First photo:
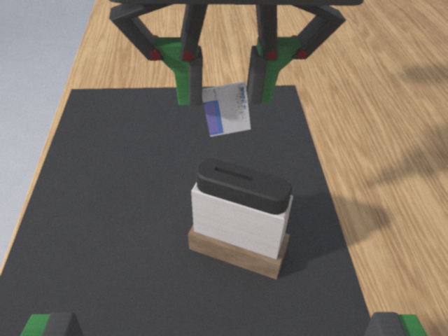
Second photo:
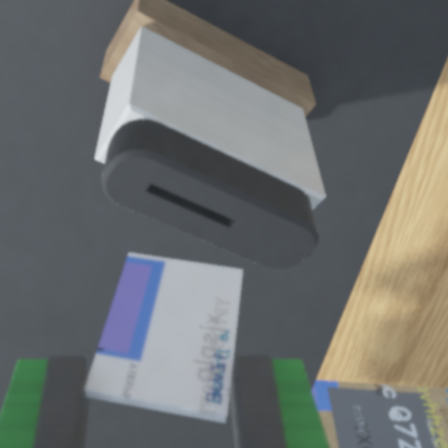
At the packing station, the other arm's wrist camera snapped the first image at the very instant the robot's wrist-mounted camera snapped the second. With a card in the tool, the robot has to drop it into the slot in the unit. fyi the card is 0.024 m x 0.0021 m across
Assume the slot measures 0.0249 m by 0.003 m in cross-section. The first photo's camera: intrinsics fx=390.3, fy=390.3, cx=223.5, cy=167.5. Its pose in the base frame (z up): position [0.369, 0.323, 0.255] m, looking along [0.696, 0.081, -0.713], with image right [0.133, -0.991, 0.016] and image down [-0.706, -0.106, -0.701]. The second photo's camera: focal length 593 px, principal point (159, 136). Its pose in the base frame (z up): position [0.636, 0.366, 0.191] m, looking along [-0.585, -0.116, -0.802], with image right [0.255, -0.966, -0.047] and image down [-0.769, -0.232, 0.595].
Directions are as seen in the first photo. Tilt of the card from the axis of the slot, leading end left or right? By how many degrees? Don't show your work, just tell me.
8° right
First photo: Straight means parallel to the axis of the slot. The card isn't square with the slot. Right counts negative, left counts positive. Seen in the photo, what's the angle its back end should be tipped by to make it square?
-8°
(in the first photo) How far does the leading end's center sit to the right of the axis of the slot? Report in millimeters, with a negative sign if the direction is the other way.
-2.9
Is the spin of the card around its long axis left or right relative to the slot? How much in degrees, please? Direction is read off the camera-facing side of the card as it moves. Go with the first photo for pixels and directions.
28° right
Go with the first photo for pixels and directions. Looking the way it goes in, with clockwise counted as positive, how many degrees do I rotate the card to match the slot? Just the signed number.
+28
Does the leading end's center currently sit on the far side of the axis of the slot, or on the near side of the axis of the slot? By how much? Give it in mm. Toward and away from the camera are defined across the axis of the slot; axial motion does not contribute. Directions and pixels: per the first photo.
8.3 mm to the far side
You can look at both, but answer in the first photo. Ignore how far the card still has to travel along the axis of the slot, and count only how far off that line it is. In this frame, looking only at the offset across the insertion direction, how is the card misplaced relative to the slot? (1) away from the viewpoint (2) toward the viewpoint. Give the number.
1
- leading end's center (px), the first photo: (230, 132)
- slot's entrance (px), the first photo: (233, 173)
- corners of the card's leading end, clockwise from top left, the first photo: (209, 134), (250, 127), (250, 129), (210, 136)
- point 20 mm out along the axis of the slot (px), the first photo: (234, 150)
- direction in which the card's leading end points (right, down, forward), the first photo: [0.13, 0.69, 0.71]
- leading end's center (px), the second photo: (184, 263)
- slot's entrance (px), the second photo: (191, 206)
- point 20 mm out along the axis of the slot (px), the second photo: (191, 267)
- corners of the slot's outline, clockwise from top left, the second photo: (150, 183), (236, 220), (229, 228), (145, 191)
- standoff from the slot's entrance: 26.7 mm
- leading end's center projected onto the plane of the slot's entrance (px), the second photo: (186, 180)
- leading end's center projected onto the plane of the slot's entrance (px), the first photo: (229, 164)
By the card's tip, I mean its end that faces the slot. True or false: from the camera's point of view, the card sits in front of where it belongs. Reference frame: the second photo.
True
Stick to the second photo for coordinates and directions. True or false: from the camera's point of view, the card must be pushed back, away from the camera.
True
